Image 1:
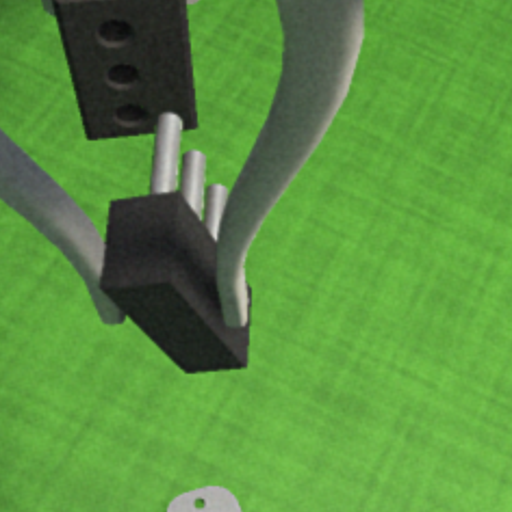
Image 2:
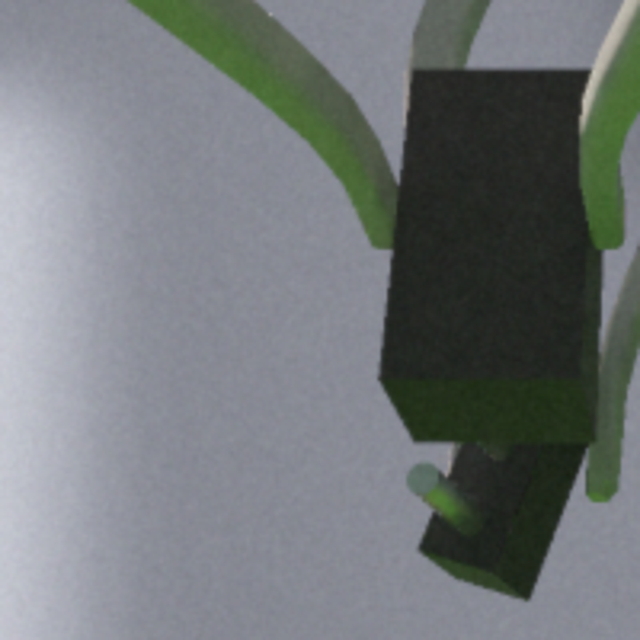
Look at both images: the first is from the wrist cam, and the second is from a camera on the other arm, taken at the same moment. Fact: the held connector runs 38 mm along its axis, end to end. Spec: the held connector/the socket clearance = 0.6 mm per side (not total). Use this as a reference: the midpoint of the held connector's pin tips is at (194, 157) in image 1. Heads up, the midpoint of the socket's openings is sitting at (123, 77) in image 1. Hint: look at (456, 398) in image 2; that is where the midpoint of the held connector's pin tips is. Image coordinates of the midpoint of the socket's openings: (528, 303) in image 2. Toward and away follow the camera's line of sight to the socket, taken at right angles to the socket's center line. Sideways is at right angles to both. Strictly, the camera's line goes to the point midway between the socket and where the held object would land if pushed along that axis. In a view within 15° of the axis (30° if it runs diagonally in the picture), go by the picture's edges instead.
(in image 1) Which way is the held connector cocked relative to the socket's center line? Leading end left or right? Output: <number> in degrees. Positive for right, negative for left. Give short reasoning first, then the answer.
Leading end at (194, 157)
30 mm back along its center line: (182, 293)
If it were straight, that would be at (212, 291)
The difference has a component of 30.5 px left
At about 5.5 px/mm, that's 30.5 / 5.5 = 5.5 mm
Its tail end leans asin(5.5 / 30) = 11° that way, so its leading end points right
Answer: 11

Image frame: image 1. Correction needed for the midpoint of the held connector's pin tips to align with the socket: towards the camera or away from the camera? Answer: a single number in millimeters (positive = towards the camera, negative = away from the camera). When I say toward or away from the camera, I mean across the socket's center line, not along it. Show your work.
Image 1: leading end at (194, 157), socket at (123, 77)
Image 2: leading end at (456, 398), socket at (528, 303)
Let g be the gap along the axis, d the offset away from image 1's camera, and s the offset to the right in image 1
s ≈ 11.6 mm
In image 1 it looks 16.1 mm out along the axis: 0.77 g + 0.64 d - 0.02 s = 16.1
In image 2 it looks 10.0 mm out along the axis: 0.42 g + 0.87 d - 0.27 s = 10.0
Solving: g = 14.5 mm, d = 8.1 mm
Answer: 8.1

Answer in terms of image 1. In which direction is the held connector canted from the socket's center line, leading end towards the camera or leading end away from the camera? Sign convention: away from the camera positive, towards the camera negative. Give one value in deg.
-1

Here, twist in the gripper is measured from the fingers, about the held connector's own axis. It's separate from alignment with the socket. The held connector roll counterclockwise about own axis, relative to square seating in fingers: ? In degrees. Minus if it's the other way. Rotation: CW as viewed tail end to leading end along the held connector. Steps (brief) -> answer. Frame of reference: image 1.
Across its leading end, its midline runs from (183, 159) to (204, 156)
Square in the fingers, that would run from (183, 157) to (205, 157)
So it's rolled about 16° counterclockwise
Answer: 16

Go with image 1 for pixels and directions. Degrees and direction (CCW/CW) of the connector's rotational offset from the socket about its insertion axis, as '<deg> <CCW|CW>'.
19 CCW

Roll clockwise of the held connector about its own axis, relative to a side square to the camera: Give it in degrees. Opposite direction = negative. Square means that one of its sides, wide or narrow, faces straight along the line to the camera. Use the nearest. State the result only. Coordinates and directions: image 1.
-25

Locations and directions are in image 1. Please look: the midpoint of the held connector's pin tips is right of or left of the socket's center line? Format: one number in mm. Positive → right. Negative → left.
11.6
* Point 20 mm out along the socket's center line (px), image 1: (132, 162)
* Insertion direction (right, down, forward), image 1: [-0.16, -0.89, 0.42]
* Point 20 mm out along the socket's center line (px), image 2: (545, 358)
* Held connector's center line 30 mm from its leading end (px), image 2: (521, 466)
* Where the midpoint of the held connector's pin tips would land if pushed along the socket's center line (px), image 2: (438, 360)
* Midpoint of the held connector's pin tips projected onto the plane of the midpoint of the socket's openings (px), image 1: (185, 98)

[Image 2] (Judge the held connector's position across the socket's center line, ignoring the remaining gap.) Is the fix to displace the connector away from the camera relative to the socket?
Yes

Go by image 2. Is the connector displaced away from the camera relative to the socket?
No
